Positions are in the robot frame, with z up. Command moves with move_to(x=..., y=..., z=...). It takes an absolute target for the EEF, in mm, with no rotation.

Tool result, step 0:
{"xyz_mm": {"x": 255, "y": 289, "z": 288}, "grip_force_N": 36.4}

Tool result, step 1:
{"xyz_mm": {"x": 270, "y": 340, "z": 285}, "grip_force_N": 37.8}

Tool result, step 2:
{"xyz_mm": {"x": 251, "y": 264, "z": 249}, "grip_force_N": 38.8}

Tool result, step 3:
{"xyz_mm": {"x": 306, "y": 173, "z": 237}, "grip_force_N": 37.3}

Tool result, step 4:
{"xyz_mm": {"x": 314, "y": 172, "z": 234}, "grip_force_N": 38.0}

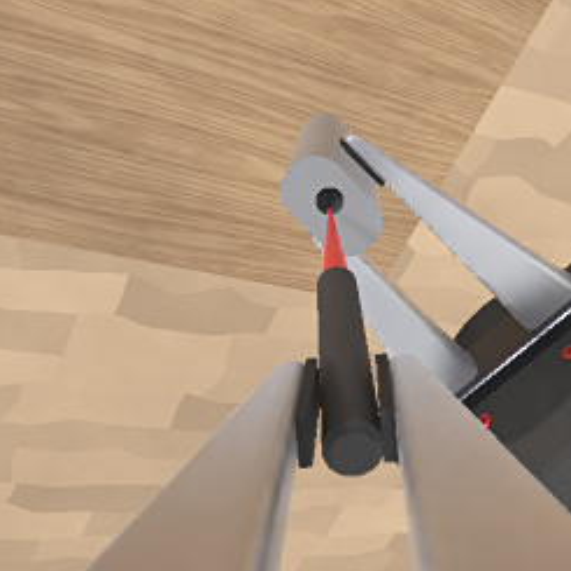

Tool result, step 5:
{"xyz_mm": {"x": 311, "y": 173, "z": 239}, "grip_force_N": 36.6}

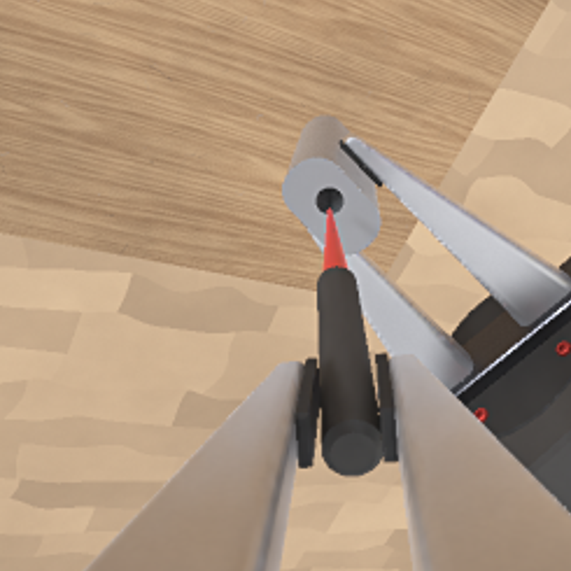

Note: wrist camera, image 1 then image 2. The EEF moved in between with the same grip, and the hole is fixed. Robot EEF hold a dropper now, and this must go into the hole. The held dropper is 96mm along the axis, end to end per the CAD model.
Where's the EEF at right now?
{"x": 311, "y": 173, "z": 239}

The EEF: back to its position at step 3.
move_to(x=306, y=173, z=237)
